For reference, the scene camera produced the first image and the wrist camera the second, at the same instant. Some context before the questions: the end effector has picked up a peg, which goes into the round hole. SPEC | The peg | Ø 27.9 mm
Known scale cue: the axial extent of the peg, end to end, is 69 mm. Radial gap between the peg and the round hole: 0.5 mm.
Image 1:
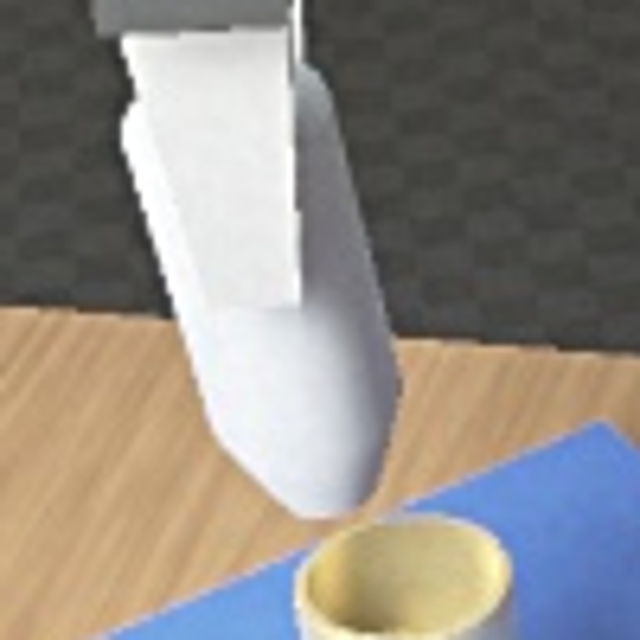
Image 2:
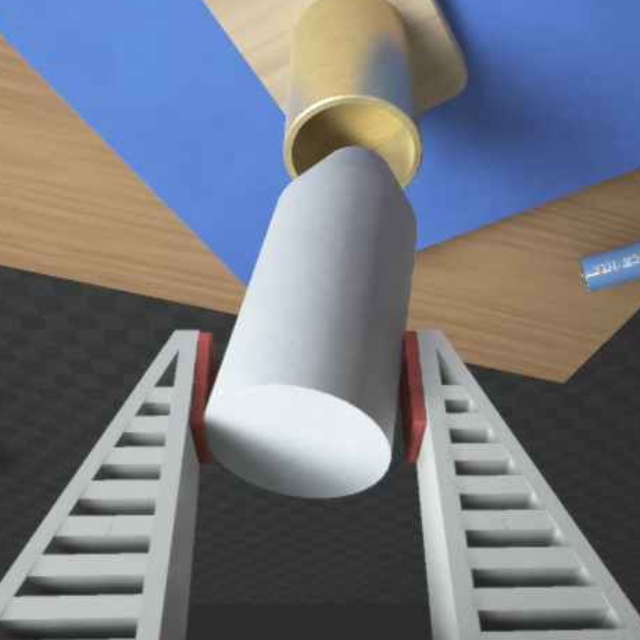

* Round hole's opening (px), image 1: (402, 576)
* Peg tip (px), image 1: (330, 482)
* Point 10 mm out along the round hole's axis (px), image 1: (395, 523)
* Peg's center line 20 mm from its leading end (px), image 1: (302, 382)
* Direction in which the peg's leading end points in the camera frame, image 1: [0.09, 0.69, 0.72]
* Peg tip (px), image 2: (356, 177)
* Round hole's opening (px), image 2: (352, 156)
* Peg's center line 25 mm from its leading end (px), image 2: (339, 254)
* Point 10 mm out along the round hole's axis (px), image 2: (353, 184)
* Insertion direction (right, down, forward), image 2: [0.01, -0.77, 0.63]
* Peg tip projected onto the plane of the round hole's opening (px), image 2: (355, 125)
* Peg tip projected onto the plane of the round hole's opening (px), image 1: (344, 580)
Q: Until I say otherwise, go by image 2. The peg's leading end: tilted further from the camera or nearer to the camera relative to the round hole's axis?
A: Further
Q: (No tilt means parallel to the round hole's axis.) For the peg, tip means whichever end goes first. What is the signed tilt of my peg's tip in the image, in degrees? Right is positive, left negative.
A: 8.2°
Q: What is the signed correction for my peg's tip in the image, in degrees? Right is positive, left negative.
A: -8.2°
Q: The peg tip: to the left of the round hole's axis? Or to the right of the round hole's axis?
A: Right
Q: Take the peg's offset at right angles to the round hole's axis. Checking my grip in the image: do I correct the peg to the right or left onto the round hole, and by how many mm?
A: Left, 0.8 mm
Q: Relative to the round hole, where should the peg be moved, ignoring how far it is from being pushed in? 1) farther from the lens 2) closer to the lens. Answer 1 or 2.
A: 1
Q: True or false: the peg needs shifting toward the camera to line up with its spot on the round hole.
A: False
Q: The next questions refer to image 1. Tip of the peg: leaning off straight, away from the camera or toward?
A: Away
